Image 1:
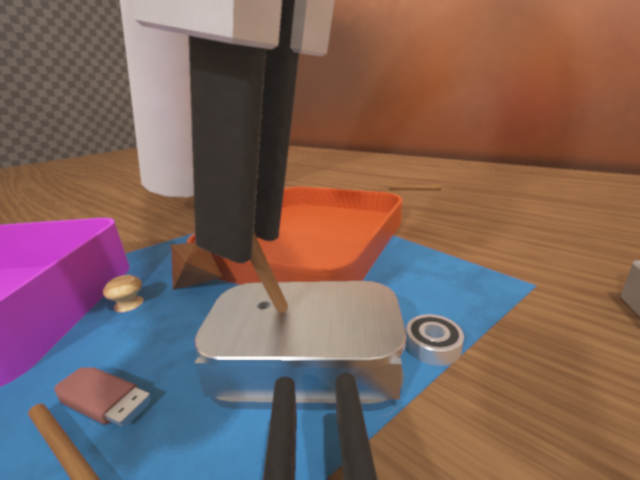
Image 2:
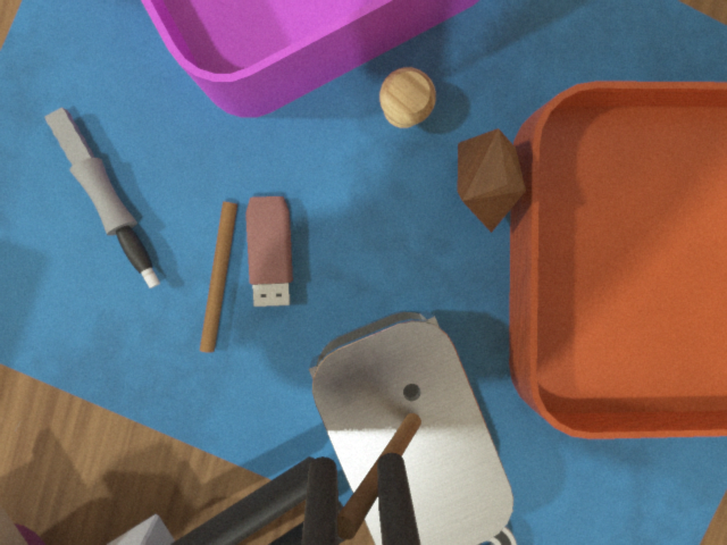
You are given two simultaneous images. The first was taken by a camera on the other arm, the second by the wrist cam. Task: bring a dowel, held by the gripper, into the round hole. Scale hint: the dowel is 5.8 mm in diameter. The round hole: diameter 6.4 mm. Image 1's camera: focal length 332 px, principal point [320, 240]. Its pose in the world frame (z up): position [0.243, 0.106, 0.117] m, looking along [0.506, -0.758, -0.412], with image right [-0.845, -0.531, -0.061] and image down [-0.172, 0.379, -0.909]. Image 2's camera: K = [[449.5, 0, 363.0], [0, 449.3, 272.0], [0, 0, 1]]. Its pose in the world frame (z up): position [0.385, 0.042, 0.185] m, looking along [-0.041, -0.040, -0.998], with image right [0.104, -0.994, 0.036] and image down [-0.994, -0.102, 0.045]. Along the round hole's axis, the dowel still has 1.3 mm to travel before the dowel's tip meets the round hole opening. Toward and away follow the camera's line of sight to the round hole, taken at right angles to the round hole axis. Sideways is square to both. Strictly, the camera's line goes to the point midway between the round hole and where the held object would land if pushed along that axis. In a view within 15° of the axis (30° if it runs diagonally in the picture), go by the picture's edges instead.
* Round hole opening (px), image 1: [263, 305]
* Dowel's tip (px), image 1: [282, 307]
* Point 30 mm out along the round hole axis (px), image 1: [254, 247]
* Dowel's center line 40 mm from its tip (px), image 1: [253, 250]
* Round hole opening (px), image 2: [411, 392]
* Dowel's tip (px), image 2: [413, 420]
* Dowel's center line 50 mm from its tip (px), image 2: [360, 502]
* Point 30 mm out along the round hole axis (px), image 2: [426, 424]
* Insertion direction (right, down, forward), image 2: [-0.04, -0.05, 1.00]
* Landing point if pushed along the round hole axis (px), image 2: [412, 419]
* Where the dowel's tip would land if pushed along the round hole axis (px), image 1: [282, 309]
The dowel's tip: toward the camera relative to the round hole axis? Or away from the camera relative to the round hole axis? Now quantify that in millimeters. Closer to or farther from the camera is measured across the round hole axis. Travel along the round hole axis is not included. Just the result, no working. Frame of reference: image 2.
Away, 9 mm
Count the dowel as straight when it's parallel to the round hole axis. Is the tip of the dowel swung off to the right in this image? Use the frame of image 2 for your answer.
Yes.
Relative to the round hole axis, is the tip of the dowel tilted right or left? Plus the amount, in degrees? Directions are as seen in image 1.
Right, 11°
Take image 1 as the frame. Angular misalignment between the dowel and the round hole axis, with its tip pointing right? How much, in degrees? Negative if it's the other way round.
+11
